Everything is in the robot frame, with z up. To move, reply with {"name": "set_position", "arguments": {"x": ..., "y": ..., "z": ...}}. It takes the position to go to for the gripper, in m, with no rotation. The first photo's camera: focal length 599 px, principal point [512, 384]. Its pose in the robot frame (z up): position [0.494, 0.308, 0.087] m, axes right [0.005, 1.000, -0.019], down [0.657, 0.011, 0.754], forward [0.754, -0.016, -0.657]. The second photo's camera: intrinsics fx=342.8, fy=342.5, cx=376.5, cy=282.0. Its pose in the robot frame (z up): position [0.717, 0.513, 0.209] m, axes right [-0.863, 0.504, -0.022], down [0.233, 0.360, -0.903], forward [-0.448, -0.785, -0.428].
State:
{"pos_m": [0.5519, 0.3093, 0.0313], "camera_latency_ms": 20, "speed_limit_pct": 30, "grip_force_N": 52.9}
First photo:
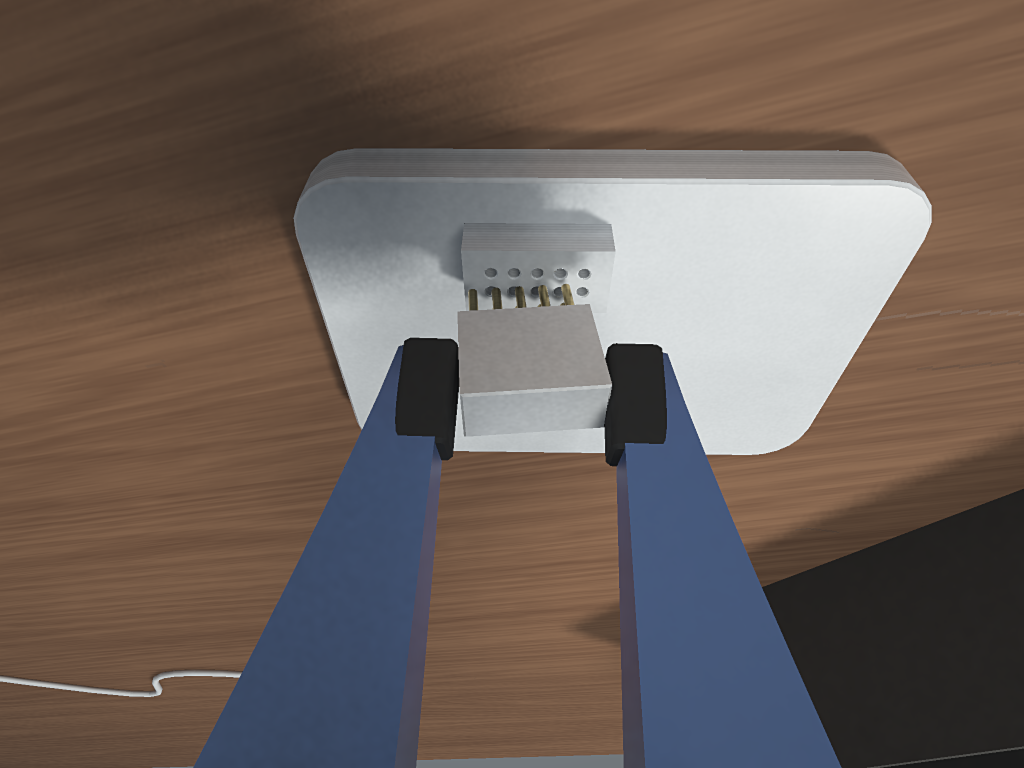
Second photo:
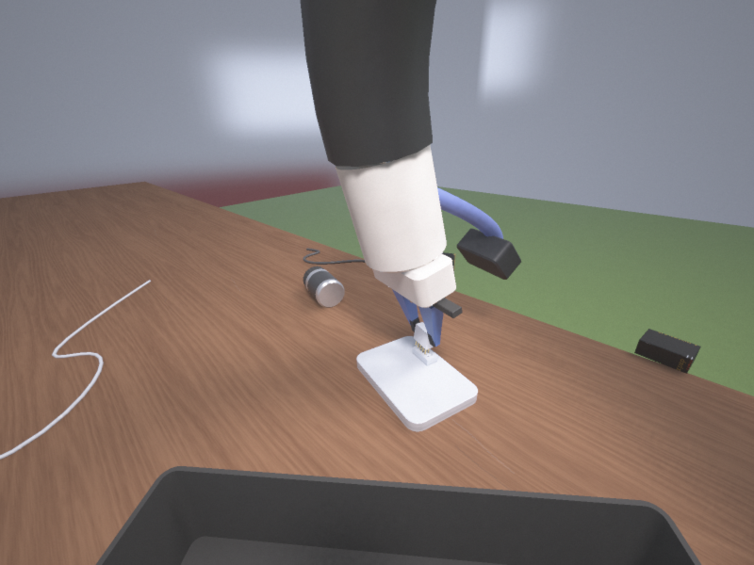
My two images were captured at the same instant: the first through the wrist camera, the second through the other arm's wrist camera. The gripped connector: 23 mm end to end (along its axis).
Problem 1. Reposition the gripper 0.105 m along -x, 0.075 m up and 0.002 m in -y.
{"name": "set_position", "arguments": {"x": 0.4469, "y": 0.3073, "z": 0.1063}}
